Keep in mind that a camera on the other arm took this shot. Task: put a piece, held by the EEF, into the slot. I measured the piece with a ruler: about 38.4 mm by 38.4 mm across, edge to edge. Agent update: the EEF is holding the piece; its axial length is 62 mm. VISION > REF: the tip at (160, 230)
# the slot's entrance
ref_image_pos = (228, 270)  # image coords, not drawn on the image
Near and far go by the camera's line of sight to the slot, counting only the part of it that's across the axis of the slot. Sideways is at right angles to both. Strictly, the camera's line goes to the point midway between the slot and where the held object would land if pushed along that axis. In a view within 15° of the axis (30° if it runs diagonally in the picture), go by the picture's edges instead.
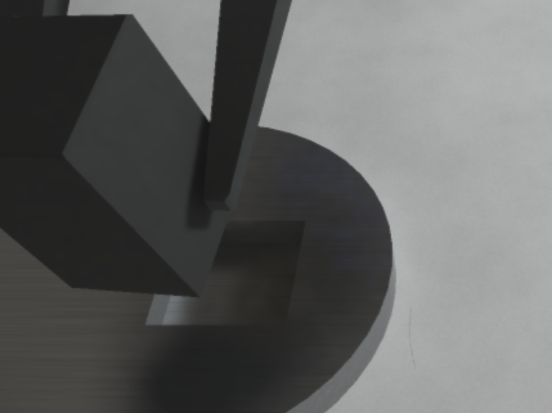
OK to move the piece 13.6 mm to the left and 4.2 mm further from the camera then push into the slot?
Not yet. That move goes the wrong way. Tilt the piece's rear end 14 deg to the right and 5 deg further from the camera, pivoting on its tip. Roll it 10 deg anticlockwise, as seen from its rear end. Shift the piece 13.6 mm to the right and 4.2 mm further from the camera. Then slide it straight in.
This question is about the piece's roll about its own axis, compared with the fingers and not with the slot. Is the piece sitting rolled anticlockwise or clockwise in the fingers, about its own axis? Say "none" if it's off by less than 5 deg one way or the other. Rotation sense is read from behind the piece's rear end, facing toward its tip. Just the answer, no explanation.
Clockwise
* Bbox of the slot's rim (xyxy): [145, 220, 305, 325]
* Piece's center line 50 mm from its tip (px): (54, 115)
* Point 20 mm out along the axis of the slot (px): (213, 224)
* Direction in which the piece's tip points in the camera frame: [0.22, 0.51, 0.83]
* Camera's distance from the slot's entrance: 29.3 cm
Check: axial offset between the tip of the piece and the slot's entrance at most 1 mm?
No
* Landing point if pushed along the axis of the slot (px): (187, 296)
